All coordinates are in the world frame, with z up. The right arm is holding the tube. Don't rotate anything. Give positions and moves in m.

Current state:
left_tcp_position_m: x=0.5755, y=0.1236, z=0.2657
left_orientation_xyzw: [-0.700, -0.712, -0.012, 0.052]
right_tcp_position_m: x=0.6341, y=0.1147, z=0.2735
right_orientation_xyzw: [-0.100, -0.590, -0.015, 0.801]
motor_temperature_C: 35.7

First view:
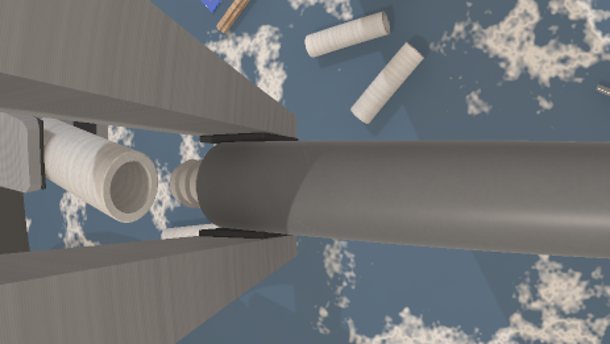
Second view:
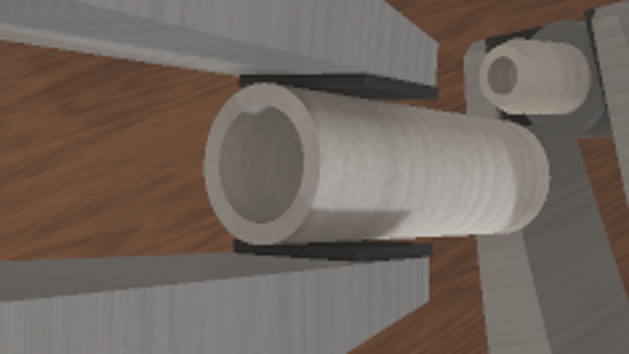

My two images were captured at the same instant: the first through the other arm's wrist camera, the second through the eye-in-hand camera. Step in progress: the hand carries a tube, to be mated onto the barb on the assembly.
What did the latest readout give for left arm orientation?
[-0.700, -0.712, -0.012, 0.052]
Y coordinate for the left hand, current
0.1236
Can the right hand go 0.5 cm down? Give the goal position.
x=0.6341, y=0.1147, z=0.2685
